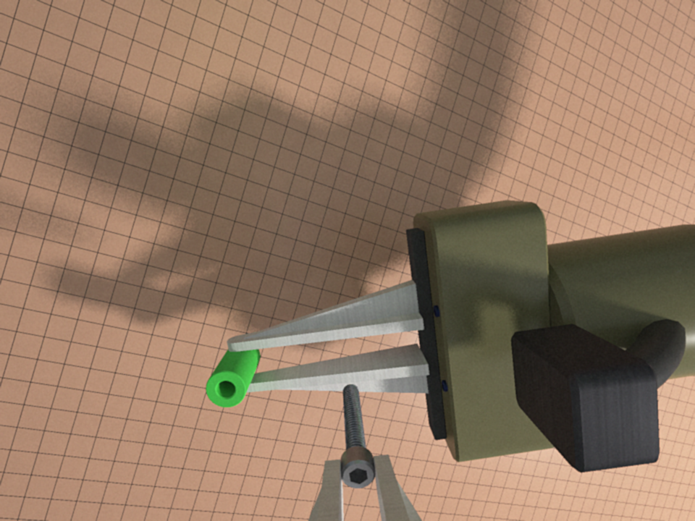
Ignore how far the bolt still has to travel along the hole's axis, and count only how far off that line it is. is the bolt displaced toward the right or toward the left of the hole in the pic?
toward the right
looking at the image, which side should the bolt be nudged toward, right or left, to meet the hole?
left
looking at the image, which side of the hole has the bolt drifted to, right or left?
right
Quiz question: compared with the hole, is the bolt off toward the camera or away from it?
Toward it
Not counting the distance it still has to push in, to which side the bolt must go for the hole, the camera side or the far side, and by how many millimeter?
To the far side, 19.6 mm.
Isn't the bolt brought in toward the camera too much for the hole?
Yes
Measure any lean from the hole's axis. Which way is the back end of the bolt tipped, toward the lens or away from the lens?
Away from the lens
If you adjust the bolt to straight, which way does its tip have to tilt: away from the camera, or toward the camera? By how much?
Away from the camera, 4 degrees
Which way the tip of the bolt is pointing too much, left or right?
It points too much to the left.
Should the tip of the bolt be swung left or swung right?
It should be swung right.
